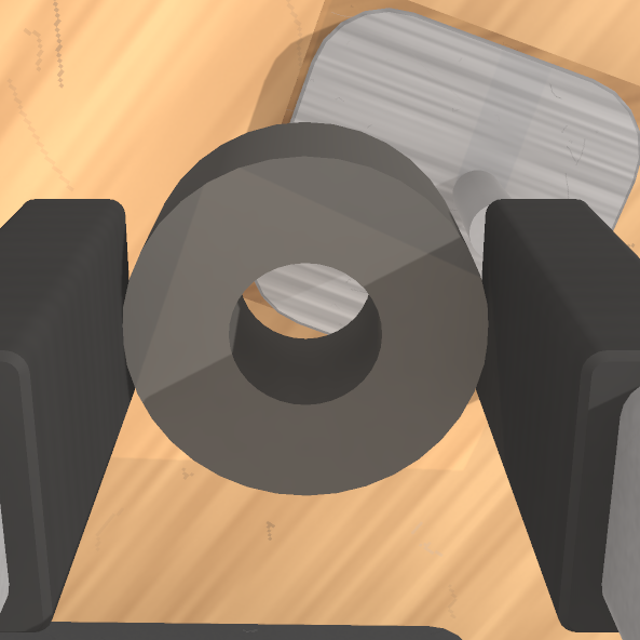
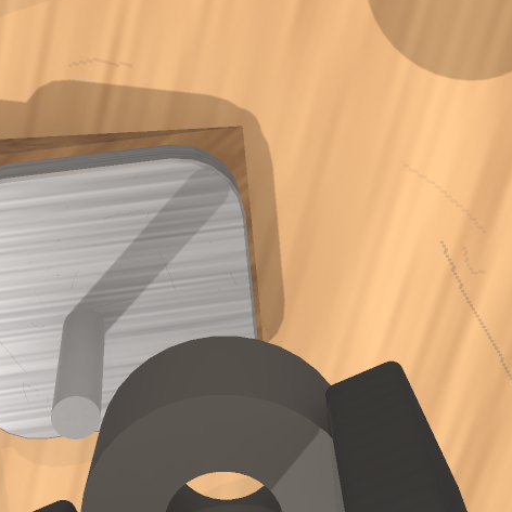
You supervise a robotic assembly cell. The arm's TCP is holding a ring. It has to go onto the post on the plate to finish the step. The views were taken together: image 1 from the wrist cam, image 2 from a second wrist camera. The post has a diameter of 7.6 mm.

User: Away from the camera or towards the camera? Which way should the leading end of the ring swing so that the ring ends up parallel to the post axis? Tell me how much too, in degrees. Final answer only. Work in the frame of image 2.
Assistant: 3° towards
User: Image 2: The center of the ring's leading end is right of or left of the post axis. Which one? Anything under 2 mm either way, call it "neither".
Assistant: right
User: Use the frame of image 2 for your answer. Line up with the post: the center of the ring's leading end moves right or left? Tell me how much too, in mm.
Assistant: 21.0 mm left
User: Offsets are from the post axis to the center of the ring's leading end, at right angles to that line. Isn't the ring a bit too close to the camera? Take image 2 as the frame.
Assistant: Yes
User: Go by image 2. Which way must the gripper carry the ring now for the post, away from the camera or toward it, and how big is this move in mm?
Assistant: Away from the camera, 9.9 mm.
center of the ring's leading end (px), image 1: (305, 277)
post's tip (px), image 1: (499, 232)
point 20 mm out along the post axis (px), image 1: (521, 269)
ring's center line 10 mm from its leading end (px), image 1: (305, 313)
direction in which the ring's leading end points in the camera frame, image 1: [0.00, -0.32, 0.95]
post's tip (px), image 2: (75, 417)
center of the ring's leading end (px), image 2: (225, 452)
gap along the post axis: 25.3 mm
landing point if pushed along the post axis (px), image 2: (211, 354)
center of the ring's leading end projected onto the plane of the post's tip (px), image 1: (318, 229)
